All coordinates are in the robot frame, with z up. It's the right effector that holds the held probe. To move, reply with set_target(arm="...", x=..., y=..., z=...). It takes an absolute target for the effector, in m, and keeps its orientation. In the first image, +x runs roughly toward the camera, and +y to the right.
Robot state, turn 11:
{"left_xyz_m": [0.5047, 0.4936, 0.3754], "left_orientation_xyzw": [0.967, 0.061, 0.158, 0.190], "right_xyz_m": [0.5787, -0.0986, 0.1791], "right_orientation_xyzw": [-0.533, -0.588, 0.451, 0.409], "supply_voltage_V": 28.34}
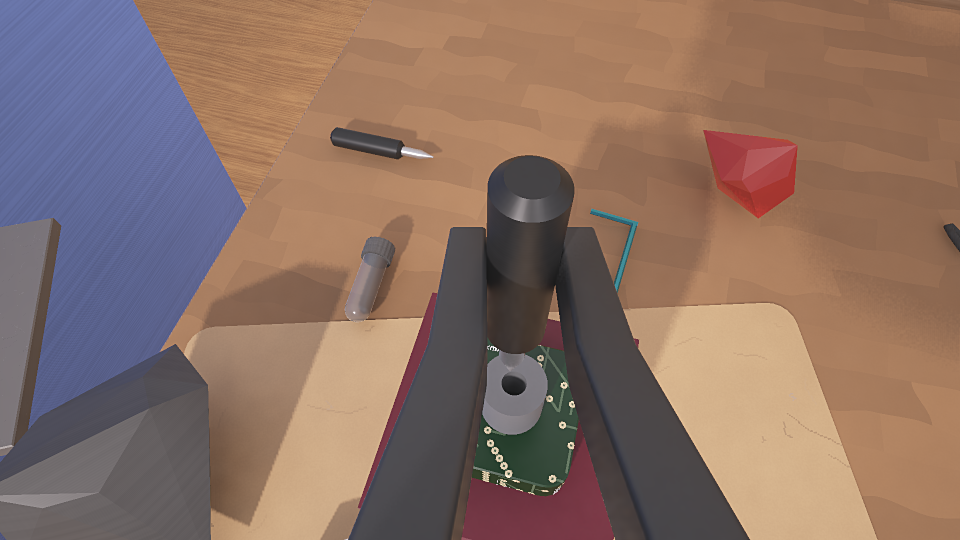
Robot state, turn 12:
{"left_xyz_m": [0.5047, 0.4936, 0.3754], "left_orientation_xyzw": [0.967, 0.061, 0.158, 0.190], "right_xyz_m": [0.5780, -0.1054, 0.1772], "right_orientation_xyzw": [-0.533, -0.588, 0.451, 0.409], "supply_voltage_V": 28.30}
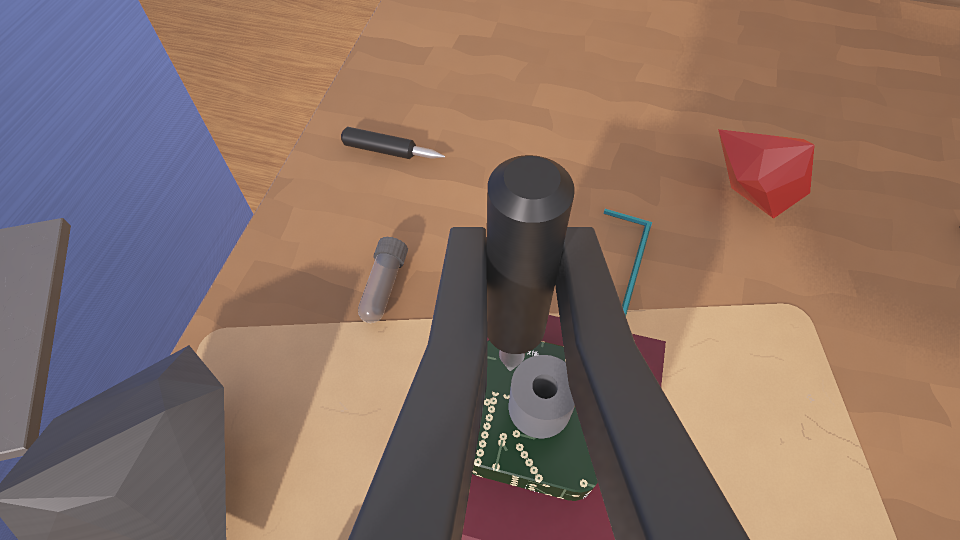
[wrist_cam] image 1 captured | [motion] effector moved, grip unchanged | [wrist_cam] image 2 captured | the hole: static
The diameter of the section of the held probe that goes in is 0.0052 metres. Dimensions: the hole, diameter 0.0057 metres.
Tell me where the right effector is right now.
[0.5780, -0.1054, 0.1772]
